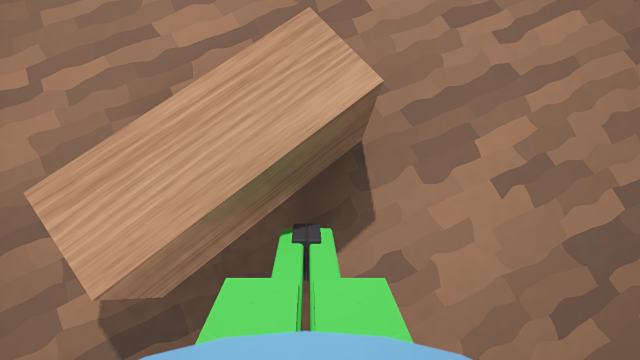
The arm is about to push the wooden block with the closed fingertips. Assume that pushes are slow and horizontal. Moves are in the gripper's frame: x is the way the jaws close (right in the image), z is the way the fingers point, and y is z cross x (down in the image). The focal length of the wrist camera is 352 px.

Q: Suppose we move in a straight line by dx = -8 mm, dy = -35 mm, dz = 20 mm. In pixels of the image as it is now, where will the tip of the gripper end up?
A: (288, 150)

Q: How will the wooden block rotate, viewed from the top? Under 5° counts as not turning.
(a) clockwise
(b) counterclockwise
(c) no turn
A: b
